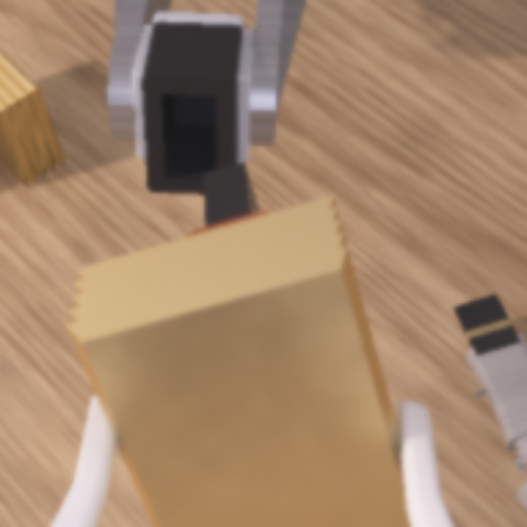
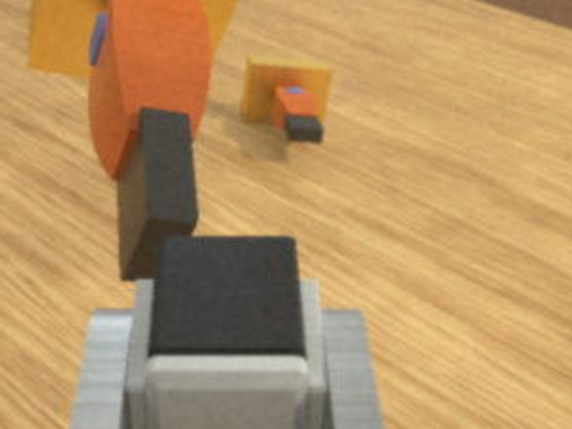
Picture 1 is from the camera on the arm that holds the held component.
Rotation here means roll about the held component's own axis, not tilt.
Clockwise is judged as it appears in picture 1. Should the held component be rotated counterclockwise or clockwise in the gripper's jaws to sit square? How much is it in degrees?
18° clockwise
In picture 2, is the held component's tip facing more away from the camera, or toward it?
toward
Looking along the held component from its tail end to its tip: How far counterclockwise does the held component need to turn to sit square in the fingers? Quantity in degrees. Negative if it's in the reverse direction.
-18
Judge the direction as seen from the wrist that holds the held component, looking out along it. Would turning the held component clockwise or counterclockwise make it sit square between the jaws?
clockwise
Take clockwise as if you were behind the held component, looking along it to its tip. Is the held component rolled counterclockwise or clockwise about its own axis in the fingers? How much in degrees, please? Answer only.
18° counterclockwise
